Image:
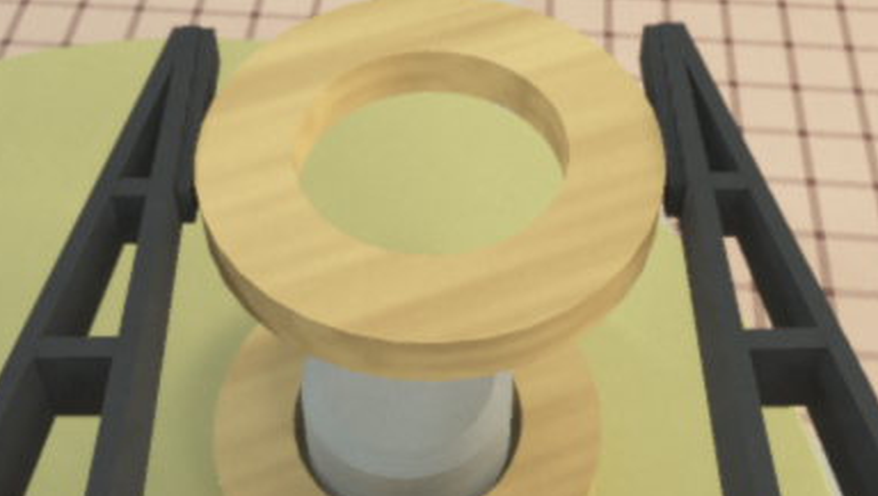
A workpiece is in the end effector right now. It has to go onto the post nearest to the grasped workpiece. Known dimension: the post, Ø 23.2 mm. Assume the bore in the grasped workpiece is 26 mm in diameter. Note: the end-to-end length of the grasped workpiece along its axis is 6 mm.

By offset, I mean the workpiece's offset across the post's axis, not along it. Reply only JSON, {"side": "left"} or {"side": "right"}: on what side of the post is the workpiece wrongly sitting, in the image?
{"side": "right"}

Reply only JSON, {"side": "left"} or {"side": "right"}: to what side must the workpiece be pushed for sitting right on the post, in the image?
{"side": "left"}

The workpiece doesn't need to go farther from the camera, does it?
No, it doesn't.

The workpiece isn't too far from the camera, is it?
Yes, it is.

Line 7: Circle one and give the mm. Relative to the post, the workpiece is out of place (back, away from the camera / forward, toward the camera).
Back, away from the camera, 3.1 mm
